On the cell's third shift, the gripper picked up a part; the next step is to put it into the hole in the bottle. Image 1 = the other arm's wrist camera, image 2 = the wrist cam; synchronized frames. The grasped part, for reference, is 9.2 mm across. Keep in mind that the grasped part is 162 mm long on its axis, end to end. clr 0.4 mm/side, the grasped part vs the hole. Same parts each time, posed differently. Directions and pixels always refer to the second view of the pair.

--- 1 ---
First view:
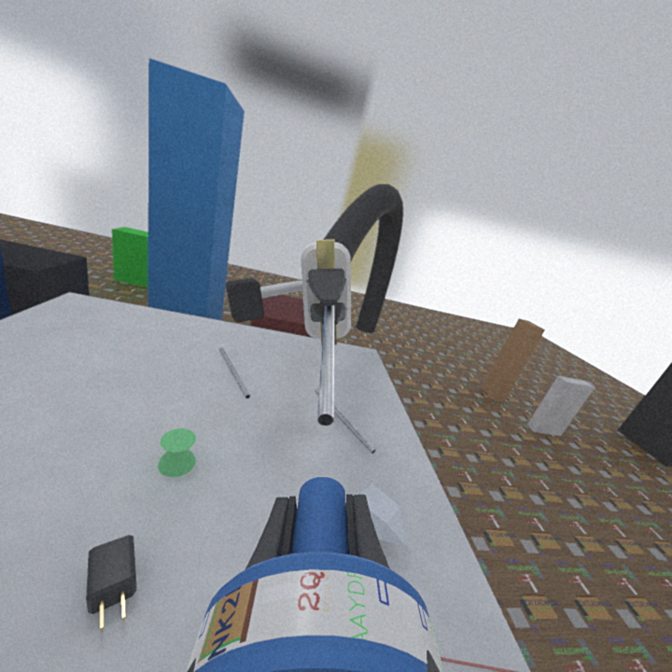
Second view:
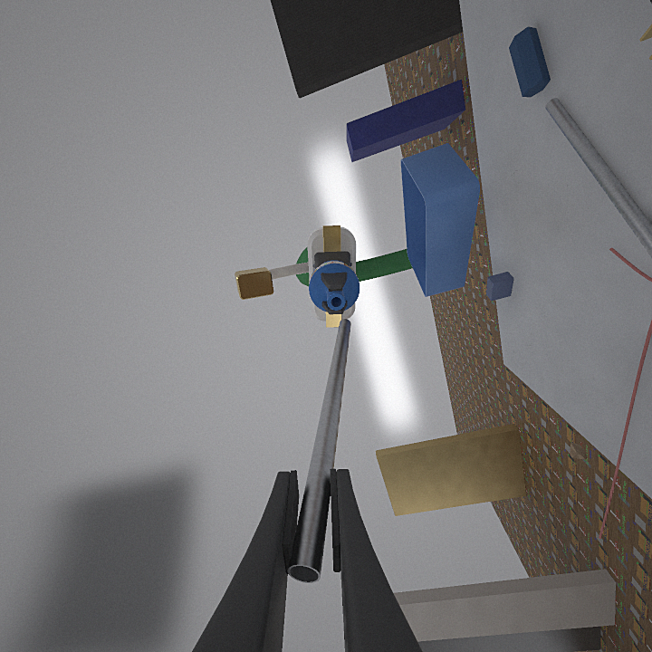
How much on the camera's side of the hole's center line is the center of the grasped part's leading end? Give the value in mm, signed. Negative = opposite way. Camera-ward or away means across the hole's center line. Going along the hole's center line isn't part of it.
-0.8
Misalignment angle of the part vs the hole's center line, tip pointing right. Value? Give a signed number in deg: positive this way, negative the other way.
9
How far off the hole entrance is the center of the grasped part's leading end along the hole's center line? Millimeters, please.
50.2 mm

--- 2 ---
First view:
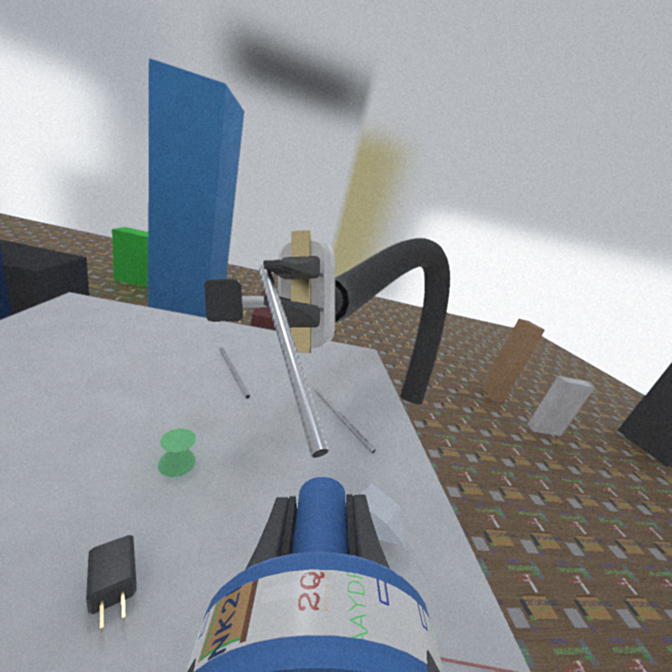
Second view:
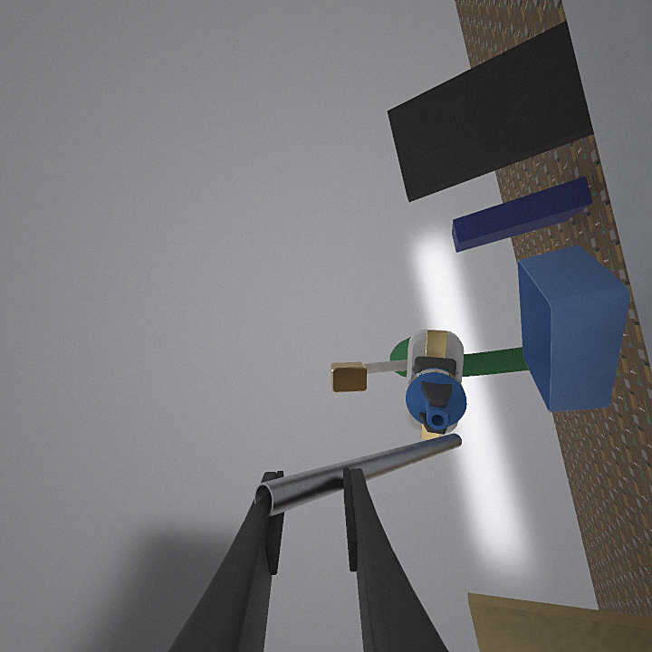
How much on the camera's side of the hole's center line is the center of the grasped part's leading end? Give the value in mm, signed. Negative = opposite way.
0.3
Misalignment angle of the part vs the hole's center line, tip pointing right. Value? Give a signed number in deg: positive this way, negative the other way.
21
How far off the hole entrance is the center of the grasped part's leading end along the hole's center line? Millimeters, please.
31.4 mm
